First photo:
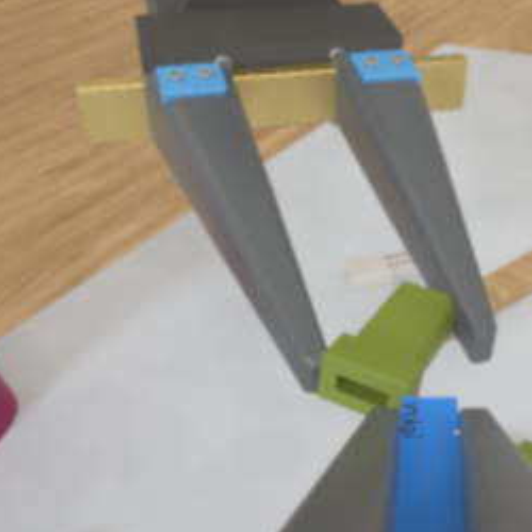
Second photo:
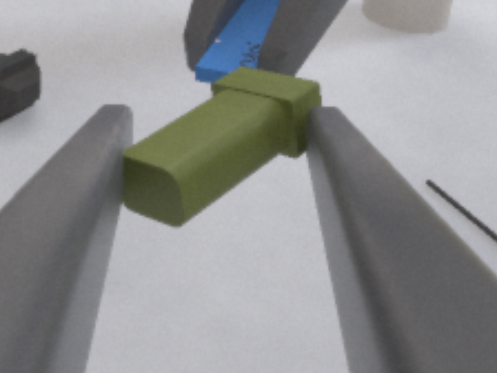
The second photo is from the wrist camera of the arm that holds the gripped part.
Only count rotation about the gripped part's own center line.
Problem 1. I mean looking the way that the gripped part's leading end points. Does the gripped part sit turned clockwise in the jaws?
No
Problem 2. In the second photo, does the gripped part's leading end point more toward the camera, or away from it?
Away
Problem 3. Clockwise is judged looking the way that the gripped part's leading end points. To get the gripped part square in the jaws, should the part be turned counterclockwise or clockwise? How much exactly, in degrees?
Clockwise, 10 degrees
